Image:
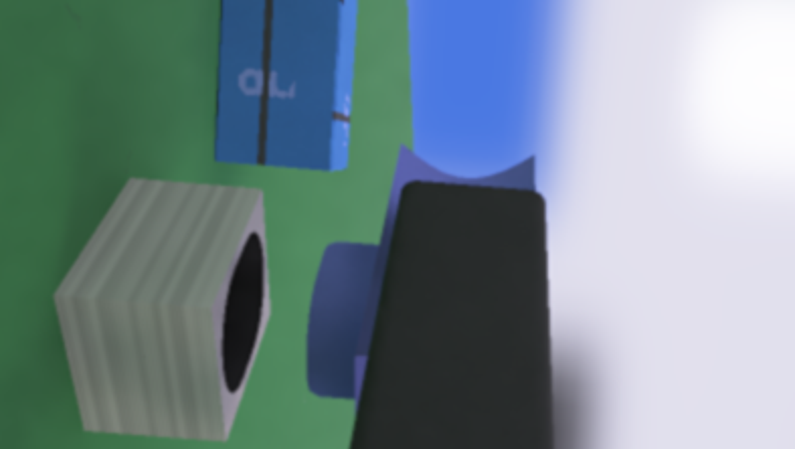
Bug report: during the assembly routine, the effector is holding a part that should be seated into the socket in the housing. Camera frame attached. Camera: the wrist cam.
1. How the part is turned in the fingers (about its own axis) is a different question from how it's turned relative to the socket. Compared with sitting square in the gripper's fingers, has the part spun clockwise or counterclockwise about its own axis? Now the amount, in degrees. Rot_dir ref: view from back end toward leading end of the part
0.0°
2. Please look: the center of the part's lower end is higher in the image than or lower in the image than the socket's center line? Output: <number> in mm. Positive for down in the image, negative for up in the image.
0
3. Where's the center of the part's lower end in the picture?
[320, 317]
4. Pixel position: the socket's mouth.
[244, 310]
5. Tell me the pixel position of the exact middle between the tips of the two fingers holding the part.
[465, 300]
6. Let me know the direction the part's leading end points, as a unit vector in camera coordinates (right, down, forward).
[-1.00, -0.08, -0.02]
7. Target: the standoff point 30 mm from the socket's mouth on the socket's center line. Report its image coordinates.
[432, 326]
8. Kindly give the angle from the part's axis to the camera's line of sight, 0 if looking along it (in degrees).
81.8
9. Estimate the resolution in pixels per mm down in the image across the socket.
6.3
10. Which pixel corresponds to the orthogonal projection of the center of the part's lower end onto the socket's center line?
[320, 317]
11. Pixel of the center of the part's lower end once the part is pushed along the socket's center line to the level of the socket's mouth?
[244, 310]
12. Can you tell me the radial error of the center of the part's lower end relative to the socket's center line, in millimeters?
0
